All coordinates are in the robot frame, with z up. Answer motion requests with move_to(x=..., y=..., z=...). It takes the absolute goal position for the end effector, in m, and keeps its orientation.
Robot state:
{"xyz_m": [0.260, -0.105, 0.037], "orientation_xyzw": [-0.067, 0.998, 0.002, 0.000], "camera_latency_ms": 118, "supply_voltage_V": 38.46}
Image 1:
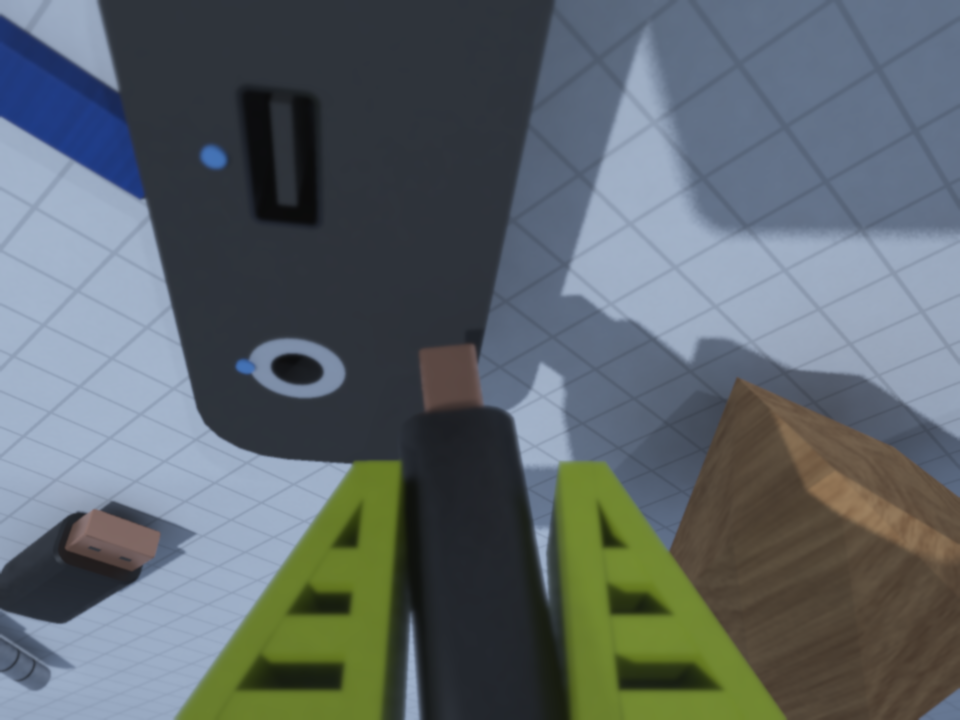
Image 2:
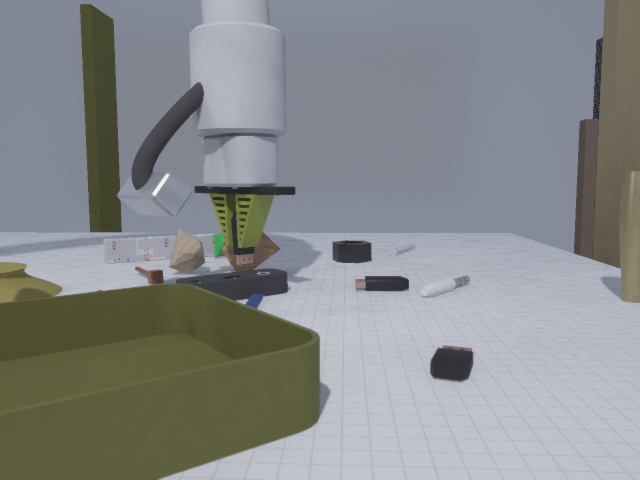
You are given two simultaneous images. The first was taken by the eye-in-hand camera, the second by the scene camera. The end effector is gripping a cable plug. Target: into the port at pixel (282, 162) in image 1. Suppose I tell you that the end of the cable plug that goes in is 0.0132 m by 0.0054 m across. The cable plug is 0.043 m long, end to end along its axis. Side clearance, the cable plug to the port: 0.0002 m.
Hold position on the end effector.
move_to(x=0.260, y=-0.105, z=0.037)

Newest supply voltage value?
38.46 V
